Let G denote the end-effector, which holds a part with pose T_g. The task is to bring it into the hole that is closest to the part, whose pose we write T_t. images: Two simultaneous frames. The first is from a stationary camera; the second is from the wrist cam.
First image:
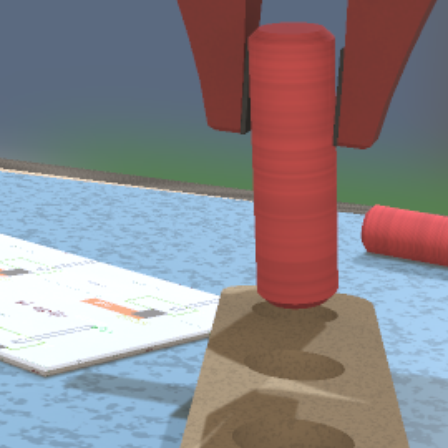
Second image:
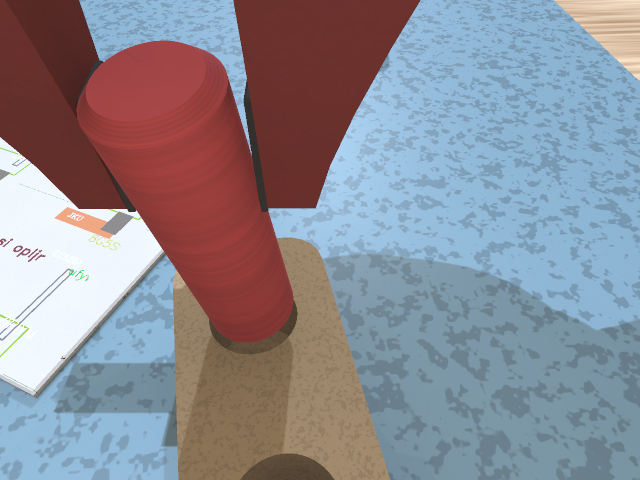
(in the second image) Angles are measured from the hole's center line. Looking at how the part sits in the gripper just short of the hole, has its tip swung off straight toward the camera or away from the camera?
Its tip has swung 9° away from the camera.
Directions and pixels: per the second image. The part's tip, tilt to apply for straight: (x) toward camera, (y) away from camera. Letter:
x
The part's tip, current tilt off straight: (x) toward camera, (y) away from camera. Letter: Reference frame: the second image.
y
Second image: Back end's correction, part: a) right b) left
a
